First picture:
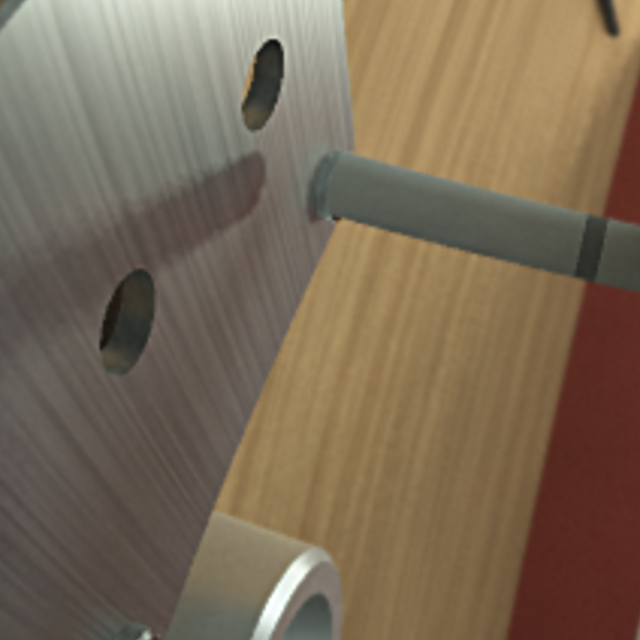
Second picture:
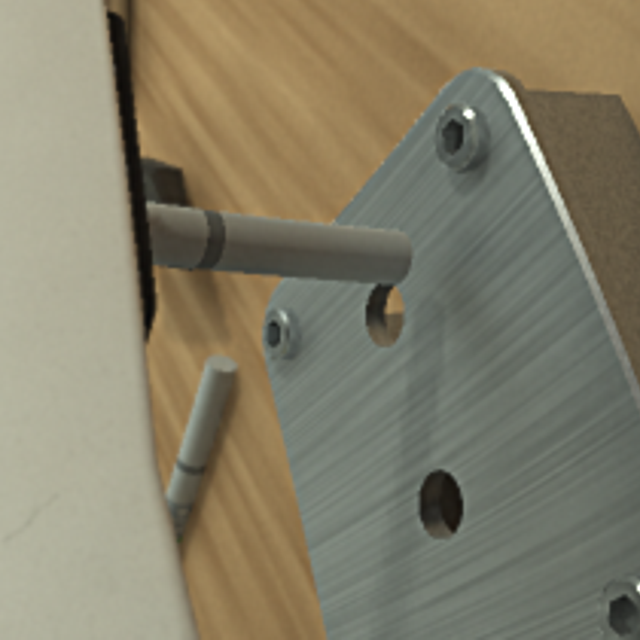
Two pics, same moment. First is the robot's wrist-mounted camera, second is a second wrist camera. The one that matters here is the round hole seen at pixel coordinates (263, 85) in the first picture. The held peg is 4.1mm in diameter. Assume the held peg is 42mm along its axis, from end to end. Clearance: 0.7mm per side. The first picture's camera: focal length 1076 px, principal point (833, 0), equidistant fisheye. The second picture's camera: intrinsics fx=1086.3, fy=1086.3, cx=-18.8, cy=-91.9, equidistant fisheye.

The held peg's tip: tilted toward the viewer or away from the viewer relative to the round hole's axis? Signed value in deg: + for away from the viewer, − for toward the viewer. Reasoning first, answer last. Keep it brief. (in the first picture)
If it were straight, the held peg would be seen about 72° from end-on
It's seen about 77° from end-on
Its back end leans 77 - 72 = 5° away from the viewer, so its tip points toward the viewer
Answer: -5
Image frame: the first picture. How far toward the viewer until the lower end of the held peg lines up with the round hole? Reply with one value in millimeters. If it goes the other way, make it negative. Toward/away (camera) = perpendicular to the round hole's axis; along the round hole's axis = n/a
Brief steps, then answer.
The first picture: tip at (338, 183), round hole at (263, 85)
The second picture: tip at (395, 257), round hole at (384, 314)
Let g be the gap along the axis, d the offset away from the first picture's camera, and s the offset downward in the first picture
s ≈ 4.4 mm
In the first picture it looks 6.1 mm out along the axis: 0.92 g + 0.39 d - 0.01 s = 6.1
In the second picture it looks -4.2 mm across the axis (down is positive): -0.9 d + 0.44 s = -4.2
Solving: g = 3.8 mm, d = 6.8 mm
Answer: 6.8
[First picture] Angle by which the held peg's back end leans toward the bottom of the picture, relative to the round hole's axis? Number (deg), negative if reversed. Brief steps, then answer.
Tip at (338, 183)
10 mm back along its center line: (489, 223)
If it were straight, that would be at (487, 225)
The difference has a component of 2.1 px toward the top of the picture
At about 16.09 px/mm, that's 2.1 / 16.09 = 0.1 mm
Its back end leans asin(0.1 / 10) = 1° that way, so its tip points toward the bottom of the picture
Answer: -1
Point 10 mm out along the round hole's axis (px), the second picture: (279, 318)
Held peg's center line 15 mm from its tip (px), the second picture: (222, 241)
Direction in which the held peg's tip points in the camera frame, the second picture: [0.95, 0.21, 0.21]
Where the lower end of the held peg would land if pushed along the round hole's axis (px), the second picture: (435, 256)
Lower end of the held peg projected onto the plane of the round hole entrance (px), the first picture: (284, 167)
